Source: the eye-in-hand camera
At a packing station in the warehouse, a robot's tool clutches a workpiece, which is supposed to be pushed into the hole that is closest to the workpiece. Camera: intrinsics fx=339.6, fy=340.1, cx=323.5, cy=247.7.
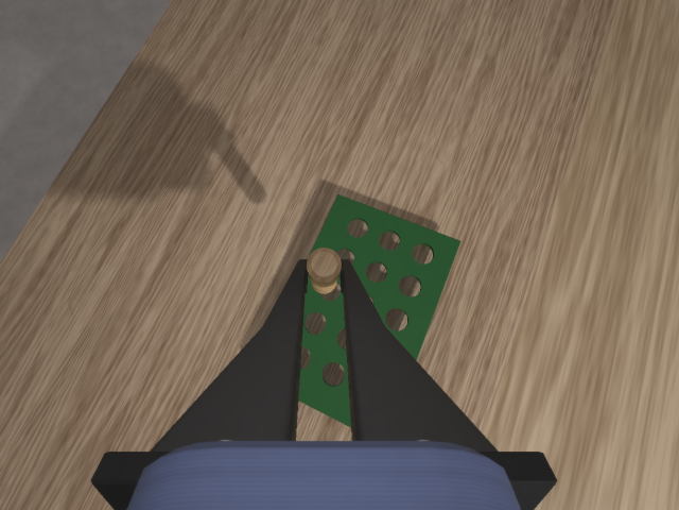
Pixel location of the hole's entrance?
(329, 289)

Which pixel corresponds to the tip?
(324, 281)

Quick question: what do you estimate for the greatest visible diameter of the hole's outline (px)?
22 px

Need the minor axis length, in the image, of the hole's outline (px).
21 px

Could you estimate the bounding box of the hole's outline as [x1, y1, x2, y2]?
[319, 279, 340, 300]

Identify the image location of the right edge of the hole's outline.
(340, 289)

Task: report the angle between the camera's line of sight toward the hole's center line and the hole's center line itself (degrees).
8.8°

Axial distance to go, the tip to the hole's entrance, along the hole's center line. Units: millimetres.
Unclear when looking along the axis: about 37 to 60 mm. A look from the side would help.

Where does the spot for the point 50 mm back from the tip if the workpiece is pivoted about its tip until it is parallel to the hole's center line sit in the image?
(311, 260)

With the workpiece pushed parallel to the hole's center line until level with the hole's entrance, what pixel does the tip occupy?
(330, 292)

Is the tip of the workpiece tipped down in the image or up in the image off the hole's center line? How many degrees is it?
up, 2.3°

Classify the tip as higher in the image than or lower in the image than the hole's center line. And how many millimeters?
lower, 1.6 mm

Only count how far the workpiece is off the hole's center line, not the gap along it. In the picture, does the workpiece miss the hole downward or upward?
It misses downward in the picture.

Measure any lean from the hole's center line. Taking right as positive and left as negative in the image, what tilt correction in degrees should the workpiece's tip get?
5.2°

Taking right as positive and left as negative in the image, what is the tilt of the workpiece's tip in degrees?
-5.2°
